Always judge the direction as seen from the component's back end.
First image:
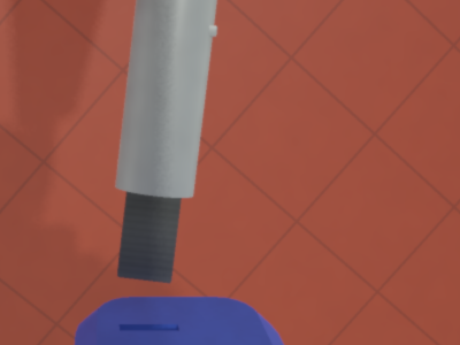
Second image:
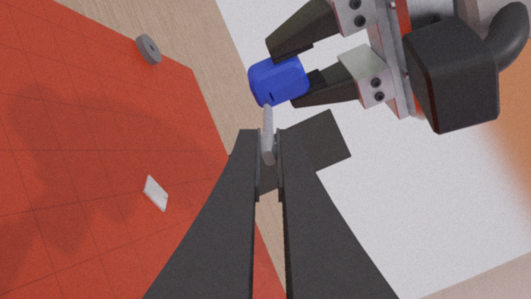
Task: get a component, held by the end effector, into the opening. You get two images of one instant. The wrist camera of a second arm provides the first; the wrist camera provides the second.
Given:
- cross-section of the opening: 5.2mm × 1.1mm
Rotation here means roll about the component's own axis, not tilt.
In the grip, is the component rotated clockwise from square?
no
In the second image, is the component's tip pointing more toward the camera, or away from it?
away
